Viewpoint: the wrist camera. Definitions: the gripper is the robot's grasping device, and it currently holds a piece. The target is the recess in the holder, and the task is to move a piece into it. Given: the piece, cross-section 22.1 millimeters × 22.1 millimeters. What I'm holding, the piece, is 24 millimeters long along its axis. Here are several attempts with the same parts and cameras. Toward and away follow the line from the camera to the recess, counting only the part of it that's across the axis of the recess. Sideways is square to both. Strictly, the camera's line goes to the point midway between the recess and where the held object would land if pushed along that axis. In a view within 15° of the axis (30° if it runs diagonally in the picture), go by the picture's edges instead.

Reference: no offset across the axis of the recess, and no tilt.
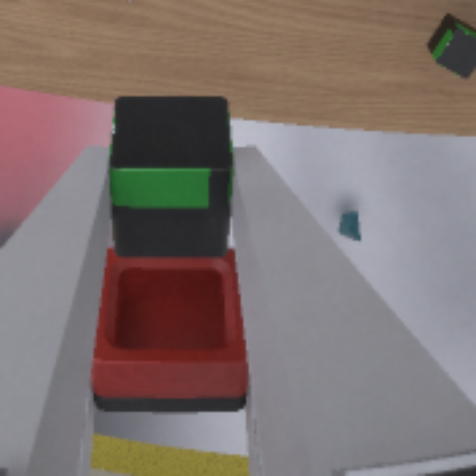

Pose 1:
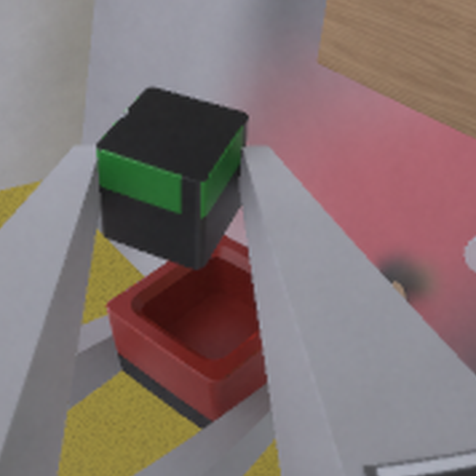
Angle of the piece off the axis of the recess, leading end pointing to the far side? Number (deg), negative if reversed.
7
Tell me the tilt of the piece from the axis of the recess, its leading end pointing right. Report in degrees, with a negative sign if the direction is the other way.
-6
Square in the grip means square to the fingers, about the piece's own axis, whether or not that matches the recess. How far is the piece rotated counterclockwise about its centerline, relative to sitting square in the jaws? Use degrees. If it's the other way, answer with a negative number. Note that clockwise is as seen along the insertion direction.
-26
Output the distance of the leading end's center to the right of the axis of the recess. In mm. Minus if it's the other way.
-6.1
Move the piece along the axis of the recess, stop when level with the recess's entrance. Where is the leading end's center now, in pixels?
(184, 291)

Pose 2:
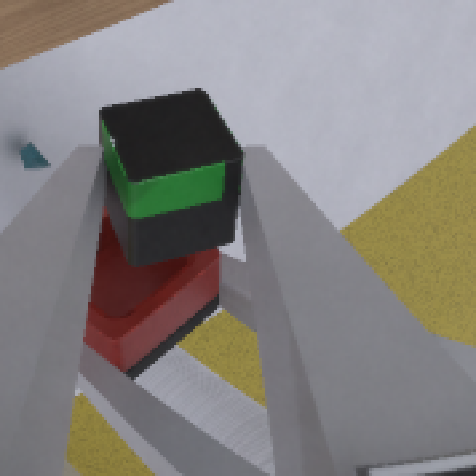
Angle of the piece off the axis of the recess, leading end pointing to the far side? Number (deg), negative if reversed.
-2
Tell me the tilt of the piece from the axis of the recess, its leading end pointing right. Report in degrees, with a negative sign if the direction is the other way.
-3
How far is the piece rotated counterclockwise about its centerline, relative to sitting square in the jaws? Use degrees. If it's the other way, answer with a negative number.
19
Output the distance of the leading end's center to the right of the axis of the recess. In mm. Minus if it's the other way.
11.1
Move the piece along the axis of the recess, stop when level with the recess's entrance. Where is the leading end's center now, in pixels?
(169, 278)

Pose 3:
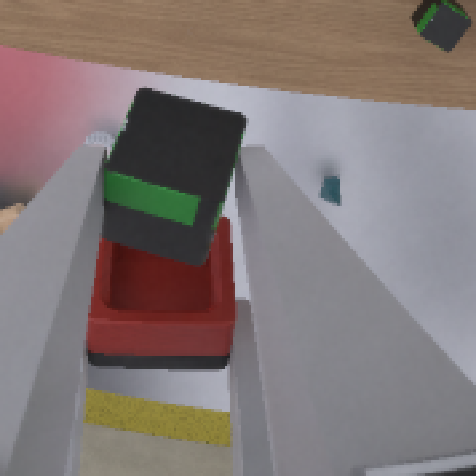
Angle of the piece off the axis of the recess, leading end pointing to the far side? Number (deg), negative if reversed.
9
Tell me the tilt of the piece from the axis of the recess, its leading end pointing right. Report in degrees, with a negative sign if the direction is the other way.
-5
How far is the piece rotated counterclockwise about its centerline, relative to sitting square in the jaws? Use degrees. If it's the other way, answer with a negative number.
-15
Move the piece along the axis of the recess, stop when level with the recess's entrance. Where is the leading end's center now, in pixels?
(160, 296)

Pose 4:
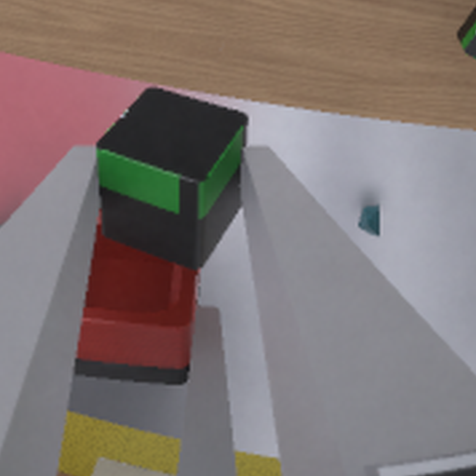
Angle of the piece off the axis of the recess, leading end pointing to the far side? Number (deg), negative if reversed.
0
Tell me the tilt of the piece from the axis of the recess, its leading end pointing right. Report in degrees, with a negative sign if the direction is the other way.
0
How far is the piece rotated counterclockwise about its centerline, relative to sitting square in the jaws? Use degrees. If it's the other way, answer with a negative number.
-27
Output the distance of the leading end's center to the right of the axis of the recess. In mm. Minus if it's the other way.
12.1
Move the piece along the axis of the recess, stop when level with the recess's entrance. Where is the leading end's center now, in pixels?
(173, 258)

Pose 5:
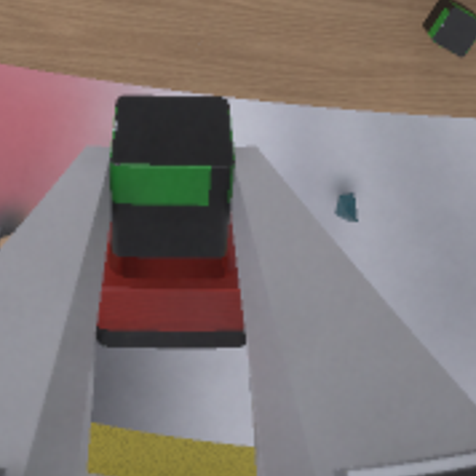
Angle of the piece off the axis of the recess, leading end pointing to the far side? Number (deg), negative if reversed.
-1
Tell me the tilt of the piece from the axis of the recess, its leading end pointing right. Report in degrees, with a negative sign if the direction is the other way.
-1
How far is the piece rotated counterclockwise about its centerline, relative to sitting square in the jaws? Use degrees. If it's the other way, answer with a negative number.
0
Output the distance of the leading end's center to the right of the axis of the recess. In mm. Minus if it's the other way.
-1.0
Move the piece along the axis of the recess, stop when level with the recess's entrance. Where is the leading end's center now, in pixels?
(168, 272)

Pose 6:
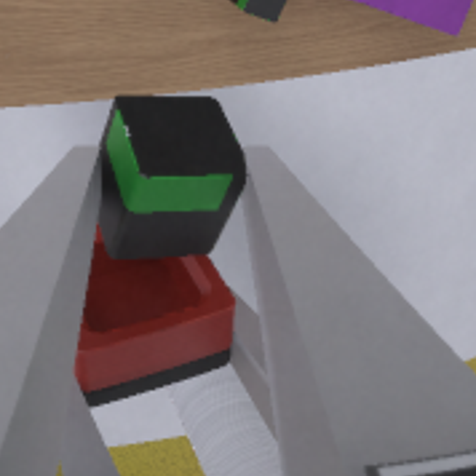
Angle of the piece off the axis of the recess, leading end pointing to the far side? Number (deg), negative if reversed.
3
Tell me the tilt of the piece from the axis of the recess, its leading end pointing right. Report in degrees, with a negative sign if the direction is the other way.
-15
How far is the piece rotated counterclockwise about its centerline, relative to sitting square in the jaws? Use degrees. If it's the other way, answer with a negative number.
16
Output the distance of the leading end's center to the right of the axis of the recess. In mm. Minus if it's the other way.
4.4
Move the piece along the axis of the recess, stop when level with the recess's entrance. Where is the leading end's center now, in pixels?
(149, 258)

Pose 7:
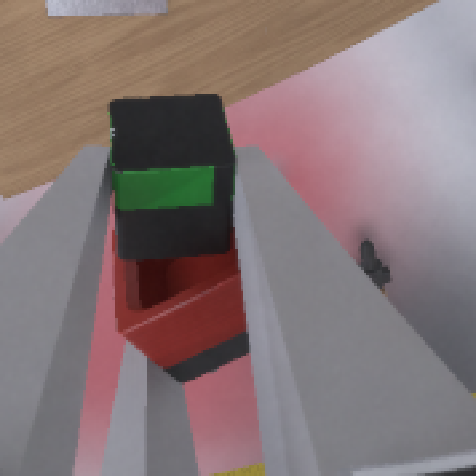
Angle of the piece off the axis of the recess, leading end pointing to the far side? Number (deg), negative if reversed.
20
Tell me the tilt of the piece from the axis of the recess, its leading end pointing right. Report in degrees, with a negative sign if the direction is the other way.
-28
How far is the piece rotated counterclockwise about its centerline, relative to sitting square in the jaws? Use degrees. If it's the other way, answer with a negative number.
6
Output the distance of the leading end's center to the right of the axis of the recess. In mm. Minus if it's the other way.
1.8
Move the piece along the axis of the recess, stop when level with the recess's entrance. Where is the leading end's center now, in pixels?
(188, 238)
